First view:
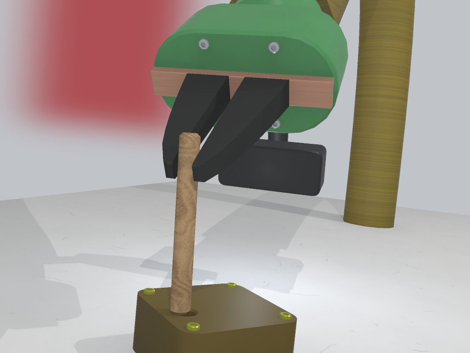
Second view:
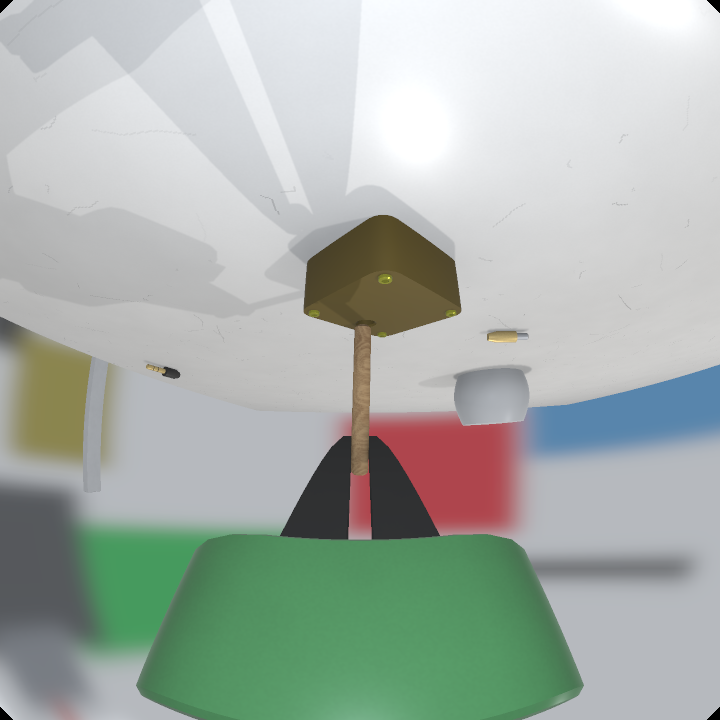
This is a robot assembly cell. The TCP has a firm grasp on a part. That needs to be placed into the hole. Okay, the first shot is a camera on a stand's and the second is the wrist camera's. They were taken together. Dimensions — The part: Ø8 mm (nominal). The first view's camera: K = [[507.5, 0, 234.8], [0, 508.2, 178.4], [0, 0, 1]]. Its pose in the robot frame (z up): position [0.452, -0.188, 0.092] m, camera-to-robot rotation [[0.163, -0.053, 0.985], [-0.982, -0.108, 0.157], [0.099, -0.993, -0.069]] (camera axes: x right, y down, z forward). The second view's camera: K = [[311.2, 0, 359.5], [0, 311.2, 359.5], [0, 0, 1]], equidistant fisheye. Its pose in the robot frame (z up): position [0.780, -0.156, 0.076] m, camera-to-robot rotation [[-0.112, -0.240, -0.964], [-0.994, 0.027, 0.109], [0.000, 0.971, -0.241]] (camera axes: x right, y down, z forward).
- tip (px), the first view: (180, 312)
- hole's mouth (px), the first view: (185, 312)
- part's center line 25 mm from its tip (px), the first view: (183, 249)
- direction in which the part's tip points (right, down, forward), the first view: [-0.06, 0.99, 0.10]
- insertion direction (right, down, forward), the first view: [-0.10, 0.99, 0.07]
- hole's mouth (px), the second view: (365, 323)
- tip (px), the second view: (362, 325)
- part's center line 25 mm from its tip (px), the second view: (361, 377)
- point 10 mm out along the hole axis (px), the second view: (366, 343)
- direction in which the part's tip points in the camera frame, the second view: [0.02, -0.98, 0.20]
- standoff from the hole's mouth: 0.3 mm
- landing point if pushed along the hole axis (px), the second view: (362, 325)
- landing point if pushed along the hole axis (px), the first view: (180, 313)
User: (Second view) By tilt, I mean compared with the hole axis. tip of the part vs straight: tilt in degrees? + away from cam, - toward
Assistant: -2°
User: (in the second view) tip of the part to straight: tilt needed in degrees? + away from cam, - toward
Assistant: +2°
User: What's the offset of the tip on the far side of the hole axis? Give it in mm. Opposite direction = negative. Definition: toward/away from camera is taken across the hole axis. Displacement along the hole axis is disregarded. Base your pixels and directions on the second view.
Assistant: 2.3
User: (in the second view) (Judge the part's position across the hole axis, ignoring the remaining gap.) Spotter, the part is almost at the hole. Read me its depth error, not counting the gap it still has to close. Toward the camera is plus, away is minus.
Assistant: -2.3 mm
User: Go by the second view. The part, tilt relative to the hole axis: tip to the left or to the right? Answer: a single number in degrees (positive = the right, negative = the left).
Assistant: 1
